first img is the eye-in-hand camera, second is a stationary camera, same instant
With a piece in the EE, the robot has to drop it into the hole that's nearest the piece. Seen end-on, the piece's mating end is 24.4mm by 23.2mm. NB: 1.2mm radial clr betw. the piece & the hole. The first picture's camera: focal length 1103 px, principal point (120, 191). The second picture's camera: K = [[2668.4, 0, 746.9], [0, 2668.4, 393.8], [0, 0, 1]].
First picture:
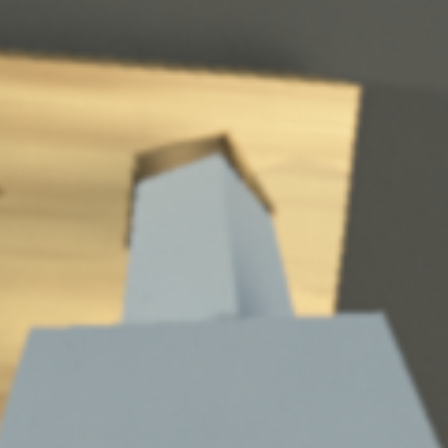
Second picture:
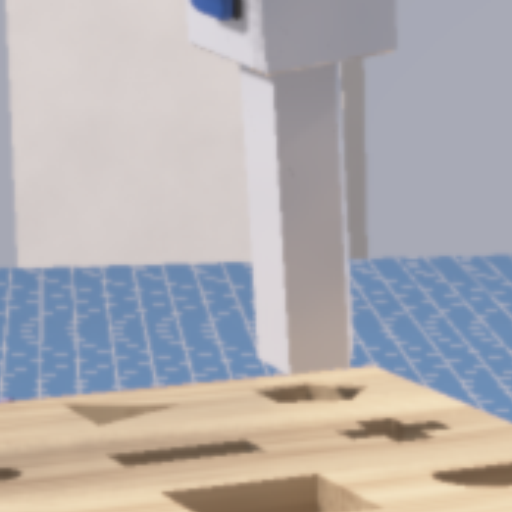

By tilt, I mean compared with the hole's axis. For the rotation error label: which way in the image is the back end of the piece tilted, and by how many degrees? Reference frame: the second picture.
Left, 1.7°
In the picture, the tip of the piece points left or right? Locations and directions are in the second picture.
right
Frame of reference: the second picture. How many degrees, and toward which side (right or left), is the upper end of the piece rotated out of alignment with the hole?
1.7° to the left
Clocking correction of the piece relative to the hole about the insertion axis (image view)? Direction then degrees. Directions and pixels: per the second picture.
CW 8.8 deg
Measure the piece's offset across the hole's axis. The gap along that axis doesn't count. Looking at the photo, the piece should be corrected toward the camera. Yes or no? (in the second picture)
No
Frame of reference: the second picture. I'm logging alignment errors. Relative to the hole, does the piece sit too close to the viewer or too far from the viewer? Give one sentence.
It sits too close to the viewer.
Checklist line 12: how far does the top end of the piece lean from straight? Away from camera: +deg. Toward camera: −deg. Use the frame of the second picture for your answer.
-10.7°
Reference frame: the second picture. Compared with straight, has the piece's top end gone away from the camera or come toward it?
Toward
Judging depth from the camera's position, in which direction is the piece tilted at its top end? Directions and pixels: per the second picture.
Toward the camera's position
